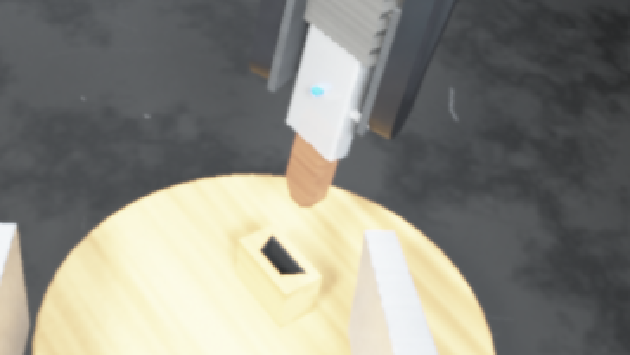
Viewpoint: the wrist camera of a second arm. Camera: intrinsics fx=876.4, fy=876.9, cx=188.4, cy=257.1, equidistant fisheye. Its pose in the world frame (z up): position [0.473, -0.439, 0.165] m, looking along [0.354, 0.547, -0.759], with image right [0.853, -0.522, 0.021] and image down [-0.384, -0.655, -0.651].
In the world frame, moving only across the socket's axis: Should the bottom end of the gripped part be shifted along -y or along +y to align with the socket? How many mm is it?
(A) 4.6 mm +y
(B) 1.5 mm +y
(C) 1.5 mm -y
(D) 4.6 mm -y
C

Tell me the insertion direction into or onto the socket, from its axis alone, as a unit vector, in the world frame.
[0.00, 0.00, -1.00]

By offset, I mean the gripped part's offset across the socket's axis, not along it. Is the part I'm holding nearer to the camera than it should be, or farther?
It's farther than it should be.

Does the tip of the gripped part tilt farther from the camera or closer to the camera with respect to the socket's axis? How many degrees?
4° closer

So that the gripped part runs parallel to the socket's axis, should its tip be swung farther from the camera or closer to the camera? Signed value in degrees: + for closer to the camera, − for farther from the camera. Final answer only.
-4

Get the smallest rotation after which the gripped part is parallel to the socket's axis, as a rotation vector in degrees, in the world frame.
[0, -7, 0]

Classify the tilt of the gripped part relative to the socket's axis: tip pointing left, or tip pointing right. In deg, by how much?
5° left

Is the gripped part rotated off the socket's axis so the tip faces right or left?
left
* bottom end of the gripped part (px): (298, 201)
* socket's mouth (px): (280, 258)
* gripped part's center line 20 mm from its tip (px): (322, 113)
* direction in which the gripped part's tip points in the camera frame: [-0.13, 0.69, 0.71]
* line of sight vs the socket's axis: 41°
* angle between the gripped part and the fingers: 0°
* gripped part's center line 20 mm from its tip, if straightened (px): (311, 117)
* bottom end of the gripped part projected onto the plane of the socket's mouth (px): (291, 245)
